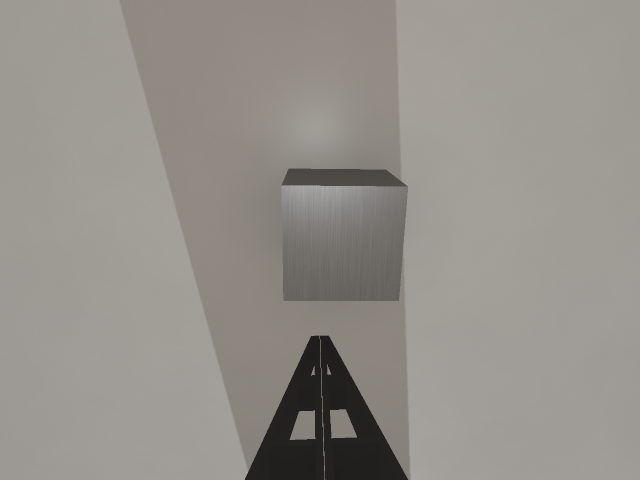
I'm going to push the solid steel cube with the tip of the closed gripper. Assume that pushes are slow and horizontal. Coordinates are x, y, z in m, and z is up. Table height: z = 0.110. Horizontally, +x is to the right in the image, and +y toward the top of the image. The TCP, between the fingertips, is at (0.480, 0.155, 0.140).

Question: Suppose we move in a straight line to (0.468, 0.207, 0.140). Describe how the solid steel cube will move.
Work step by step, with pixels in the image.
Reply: The push goes from (320, 346) to (286, 224).
In the image, it goes mostly up.
The center of mass is at (339, 229). Projected to the push's height, it's at (340, 236).
The push's line passes left of the center of mass.
Pushing up, left of the center of mass, turns it clockwise.
Answer: It slides, and turns clockwise by about 45° (seen from above).

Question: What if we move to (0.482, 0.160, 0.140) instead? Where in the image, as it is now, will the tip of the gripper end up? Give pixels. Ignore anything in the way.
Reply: (325, 335)

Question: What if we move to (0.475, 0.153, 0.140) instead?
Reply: (307, 350)

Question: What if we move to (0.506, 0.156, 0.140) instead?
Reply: (383, 343)

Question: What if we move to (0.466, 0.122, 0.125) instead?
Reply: (289, 390)
